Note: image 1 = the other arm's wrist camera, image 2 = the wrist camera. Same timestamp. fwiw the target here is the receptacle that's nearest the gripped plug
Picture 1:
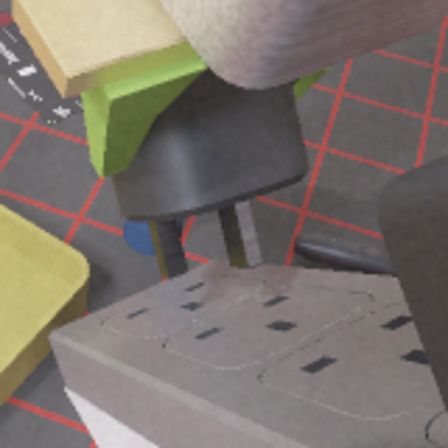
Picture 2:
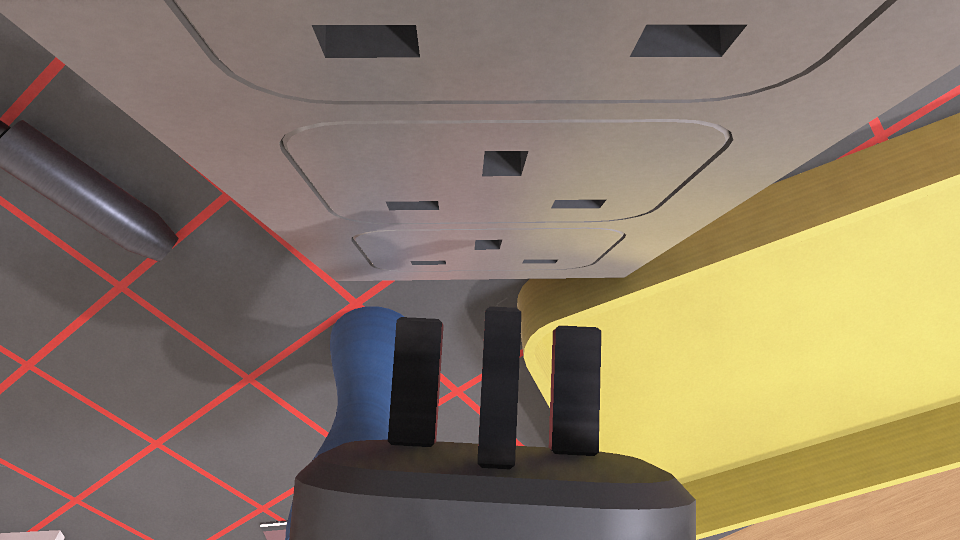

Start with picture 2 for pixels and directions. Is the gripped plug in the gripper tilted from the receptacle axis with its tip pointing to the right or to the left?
Right
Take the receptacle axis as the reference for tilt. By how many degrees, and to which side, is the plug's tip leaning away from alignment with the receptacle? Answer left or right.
4.0 degrees, right
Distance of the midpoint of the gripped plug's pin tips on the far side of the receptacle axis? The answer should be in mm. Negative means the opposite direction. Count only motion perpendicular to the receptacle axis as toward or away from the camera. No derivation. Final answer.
+8
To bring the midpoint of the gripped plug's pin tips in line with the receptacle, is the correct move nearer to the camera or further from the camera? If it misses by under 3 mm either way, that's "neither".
Nearer
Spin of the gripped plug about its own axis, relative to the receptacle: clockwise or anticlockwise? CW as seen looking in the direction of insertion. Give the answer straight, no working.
Anticlockwise
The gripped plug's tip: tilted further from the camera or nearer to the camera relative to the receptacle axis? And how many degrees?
0.2° further
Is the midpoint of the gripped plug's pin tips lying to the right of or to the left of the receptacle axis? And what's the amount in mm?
0 mm
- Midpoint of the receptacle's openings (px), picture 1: (263, 321)
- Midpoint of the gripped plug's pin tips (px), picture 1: (229, 265)
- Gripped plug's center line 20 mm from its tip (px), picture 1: (211, 190)
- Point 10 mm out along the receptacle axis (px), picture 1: (252, 285)
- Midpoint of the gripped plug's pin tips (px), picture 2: (500, 316)
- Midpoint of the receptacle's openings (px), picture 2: (500, 184)
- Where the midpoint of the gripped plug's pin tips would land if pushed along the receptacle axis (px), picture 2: (498, 201)
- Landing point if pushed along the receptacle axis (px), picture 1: (245, 318)
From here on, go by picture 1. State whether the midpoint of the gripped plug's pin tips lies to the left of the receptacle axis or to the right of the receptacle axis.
Left
